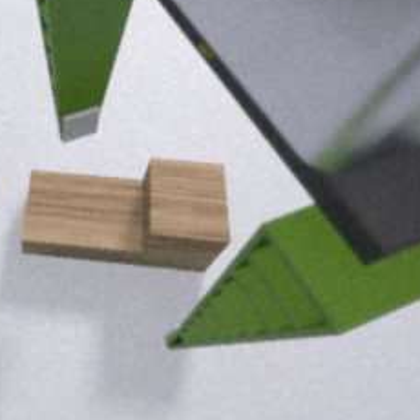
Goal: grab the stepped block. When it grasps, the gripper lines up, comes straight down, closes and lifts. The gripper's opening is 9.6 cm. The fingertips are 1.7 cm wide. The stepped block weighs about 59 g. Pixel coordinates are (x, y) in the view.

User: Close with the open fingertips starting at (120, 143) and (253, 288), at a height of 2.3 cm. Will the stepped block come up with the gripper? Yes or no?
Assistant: Yes
